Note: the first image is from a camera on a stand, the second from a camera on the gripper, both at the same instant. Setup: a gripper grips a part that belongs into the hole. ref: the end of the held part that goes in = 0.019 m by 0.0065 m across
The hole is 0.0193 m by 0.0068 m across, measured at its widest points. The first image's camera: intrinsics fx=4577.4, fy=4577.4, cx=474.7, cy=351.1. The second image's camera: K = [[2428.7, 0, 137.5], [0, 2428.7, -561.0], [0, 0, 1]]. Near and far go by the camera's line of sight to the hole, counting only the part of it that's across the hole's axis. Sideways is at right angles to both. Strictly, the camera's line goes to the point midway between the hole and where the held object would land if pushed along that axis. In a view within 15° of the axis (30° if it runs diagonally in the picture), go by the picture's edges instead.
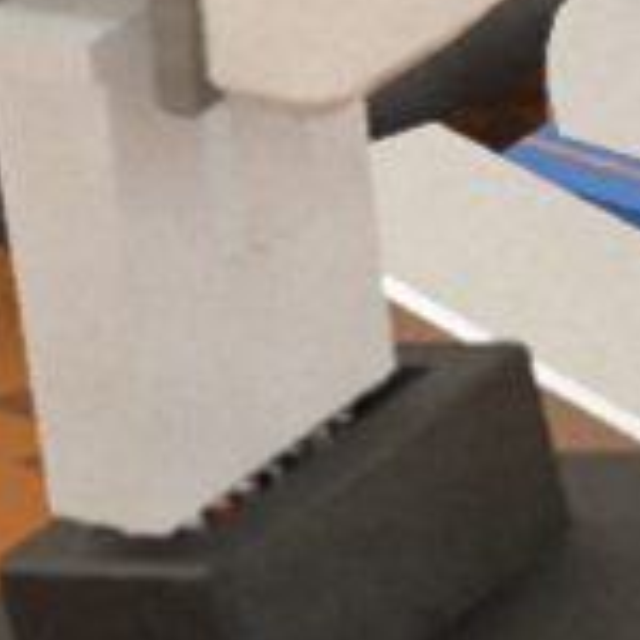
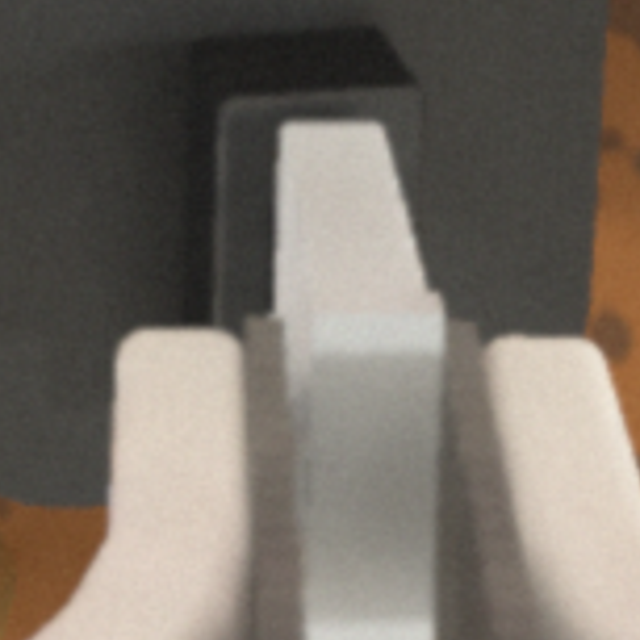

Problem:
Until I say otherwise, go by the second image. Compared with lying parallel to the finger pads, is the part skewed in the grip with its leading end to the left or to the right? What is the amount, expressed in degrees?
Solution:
left, 3 degrees

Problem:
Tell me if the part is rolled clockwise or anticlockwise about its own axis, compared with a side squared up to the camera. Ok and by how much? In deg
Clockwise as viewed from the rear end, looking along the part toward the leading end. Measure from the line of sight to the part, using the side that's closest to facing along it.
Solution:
clockwise, 12 degrees

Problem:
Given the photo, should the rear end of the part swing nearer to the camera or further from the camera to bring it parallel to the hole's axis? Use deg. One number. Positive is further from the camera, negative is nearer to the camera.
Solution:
4

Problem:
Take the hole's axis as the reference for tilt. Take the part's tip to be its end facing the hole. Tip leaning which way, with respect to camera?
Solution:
Away from the camera.

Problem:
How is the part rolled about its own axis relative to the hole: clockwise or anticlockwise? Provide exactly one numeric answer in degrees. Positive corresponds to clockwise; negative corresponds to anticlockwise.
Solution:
0

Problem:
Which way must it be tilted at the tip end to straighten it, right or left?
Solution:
left

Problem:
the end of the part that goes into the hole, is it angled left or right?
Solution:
right

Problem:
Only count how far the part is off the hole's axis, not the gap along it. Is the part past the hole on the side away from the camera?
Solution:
No

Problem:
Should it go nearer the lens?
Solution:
No
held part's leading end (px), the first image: (228, 442)
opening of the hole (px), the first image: (266, 446)
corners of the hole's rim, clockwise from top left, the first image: (85, 532), (325, 365), (438, 364), (202, 535)
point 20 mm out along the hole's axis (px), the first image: (157, 37)
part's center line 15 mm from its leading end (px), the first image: (187, 137)
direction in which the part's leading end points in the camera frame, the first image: [0.10, 0.91, 0.40]
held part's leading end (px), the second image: (327, 260)
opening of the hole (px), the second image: (319, 284)
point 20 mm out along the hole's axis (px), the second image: (411, 470)
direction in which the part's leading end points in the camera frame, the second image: [-0.03, -0.19, 0.98]
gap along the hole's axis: 1.3 mm
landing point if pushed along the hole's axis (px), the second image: (322, 250)
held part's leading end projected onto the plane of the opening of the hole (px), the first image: (234, 467)
